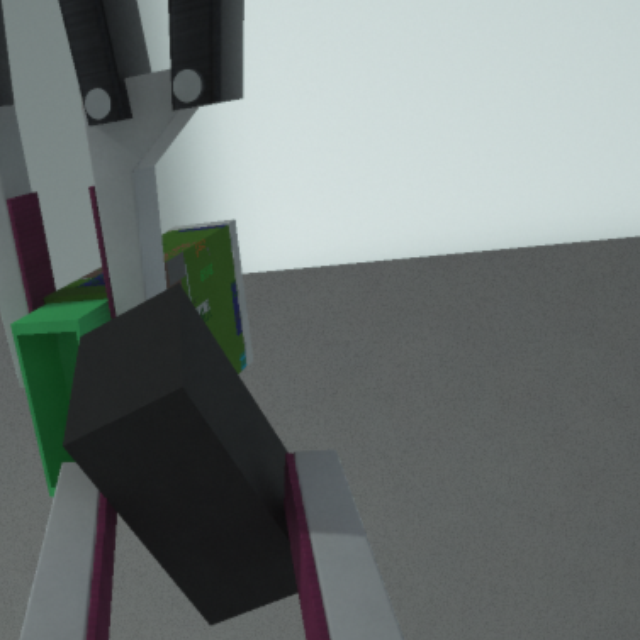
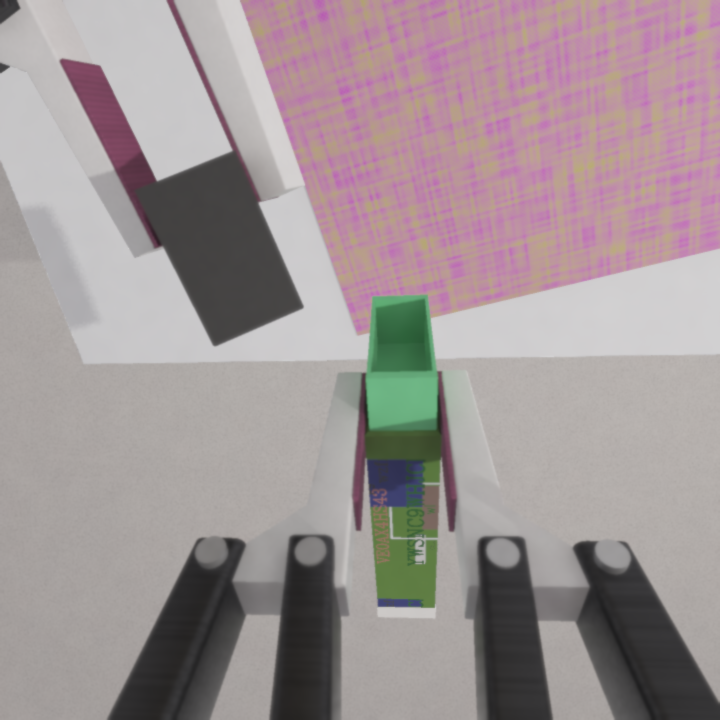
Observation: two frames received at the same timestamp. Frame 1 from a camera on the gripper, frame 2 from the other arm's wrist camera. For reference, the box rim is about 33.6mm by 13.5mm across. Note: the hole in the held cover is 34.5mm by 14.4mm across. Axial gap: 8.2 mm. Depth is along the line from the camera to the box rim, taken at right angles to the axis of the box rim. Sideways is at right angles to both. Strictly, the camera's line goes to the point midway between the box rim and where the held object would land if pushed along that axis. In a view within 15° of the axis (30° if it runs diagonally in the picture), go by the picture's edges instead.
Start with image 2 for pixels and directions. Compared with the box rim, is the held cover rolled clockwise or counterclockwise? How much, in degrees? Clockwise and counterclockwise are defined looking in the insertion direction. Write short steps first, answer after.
Across its leading end, its midline runs from [221, 329] to [297, 296]
Matched to the box rim, that would run from [224, 326] to [296, 299]
So it's rolled about 19° counterclockwise
So: Counterclockwise, 19°
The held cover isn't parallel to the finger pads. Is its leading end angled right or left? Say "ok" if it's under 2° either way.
ok
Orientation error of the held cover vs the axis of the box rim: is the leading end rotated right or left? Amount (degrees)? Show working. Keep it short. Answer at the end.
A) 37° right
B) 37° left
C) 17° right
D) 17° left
Leading end at [259, 313]
20 mm back along its center line: [215, 218]
If it were straight, that would be at [240, 216]
The difference has a component of 31.0 px left
At about 5.41 px/mm, that's 31.0 / 5.41 = 5.7 mm
Its rear end leans asin(5.7 / 20) = 17° that way, so its leading end points right
So: C
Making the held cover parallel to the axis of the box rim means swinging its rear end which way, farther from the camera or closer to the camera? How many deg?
Closer, 18°
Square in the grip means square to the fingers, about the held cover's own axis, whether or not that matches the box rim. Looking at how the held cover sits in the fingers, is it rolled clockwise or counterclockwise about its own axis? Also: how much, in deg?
Counterclockwise, 27°
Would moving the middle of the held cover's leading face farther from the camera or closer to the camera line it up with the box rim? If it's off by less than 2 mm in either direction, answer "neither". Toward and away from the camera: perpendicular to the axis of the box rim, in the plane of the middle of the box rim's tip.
neither
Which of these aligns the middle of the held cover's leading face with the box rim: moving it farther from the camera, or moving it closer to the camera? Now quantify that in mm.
Farther, 0.5 mm
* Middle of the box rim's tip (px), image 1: [62, 413]
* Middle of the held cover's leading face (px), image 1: [192, 401]
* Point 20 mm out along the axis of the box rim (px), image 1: [3, 460]
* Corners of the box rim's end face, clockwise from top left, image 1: [10, 324], [77, 319], [113, 499], [49, 497]
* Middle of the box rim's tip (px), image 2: [400, 331]
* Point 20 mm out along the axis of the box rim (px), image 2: [398, 243]
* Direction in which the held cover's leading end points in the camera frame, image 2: [0.37, 0.89, 0.28]
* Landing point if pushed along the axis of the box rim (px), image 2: [266, 346]
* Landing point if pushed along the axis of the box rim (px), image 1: [210, 383]
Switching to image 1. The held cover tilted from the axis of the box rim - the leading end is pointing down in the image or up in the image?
Up
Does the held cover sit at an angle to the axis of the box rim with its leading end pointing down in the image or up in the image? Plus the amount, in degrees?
Up, 23°
